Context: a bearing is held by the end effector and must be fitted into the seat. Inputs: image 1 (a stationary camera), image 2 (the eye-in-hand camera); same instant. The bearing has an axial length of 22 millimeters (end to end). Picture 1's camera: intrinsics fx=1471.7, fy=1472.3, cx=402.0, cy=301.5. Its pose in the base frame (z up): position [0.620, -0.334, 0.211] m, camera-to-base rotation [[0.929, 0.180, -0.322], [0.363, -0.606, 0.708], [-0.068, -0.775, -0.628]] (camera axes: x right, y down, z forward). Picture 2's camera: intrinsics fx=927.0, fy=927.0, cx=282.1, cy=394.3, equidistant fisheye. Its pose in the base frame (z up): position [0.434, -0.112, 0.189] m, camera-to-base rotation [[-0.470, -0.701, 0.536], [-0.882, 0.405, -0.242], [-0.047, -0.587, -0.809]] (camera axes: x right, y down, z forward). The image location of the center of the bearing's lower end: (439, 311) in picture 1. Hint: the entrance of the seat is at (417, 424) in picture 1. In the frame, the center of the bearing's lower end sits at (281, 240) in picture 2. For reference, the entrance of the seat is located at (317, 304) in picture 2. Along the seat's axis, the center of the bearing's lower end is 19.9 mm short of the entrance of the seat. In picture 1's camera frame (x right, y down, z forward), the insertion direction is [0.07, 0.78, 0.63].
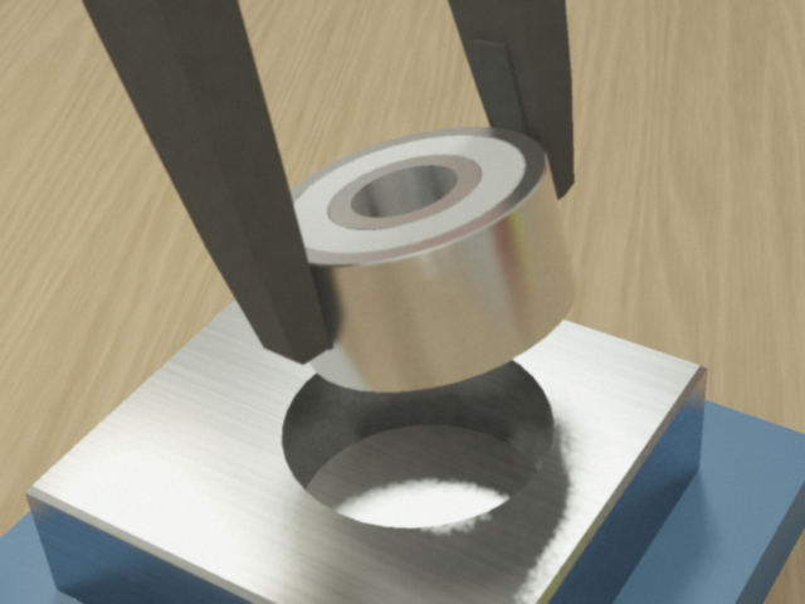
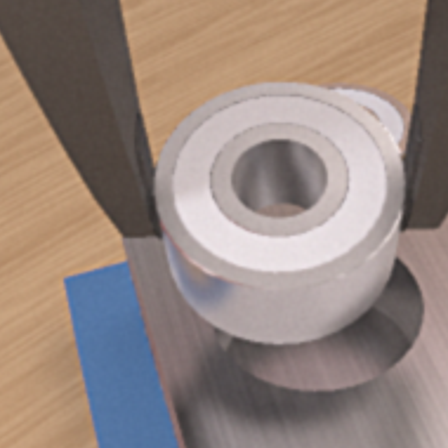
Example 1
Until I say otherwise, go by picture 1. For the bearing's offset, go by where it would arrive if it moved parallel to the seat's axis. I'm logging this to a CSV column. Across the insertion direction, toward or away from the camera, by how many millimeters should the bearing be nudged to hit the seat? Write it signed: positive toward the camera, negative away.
5

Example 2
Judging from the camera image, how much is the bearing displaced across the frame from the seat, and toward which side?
5 mm toward the right

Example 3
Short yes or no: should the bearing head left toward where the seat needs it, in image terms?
Yes

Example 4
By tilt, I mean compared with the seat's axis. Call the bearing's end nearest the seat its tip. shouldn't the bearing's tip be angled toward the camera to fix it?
no

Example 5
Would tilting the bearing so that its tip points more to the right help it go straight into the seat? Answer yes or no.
no

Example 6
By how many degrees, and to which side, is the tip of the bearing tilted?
11° to the right
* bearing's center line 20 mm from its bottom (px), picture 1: (406, 200)
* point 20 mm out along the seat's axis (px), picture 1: (409, 332)
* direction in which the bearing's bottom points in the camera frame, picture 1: [0.26, 0.85, 0.46]
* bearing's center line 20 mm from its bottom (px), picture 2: (279, 182)
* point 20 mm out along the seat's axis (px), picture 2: (315, 236)
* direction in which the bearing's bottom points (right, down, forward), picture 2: [0.01, 0.36, 0.93]
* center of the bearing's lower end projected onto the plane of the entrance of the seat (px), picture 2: (285, 307)
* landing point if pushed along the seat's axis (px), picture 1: (445, 403)

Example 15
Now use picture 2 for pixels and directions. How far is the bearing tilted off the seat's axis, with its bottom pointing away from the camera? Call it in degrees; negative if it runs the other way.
15
